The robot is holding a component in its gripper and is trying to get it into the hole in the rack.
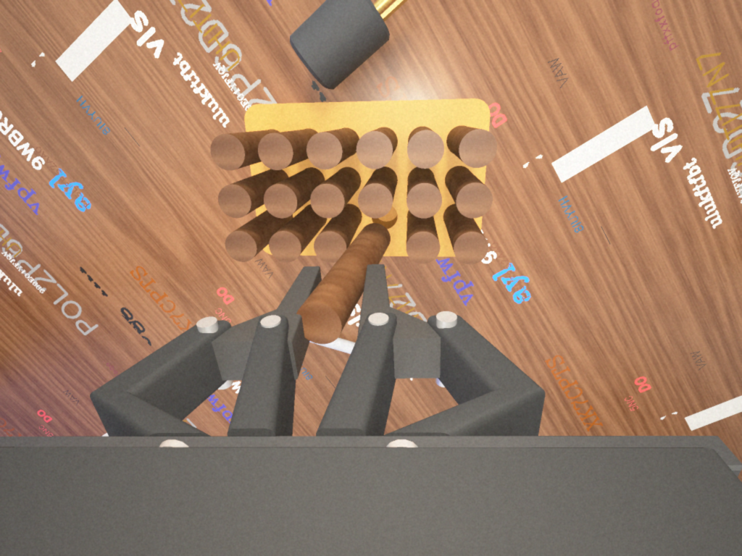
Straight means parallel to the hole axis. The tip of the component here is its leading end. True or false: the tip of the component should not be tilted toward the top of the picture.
True
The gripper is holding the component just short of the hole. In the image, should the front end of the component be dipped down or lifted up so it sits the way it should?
down
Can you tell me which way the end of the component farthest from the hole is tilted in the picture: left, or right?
Left
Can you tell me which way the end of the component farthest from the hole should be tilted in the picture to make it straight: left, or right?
Right
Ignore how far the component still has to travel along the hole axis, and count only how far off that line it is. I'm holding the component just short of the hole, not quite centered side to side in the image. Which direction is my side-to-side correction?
Rightward.
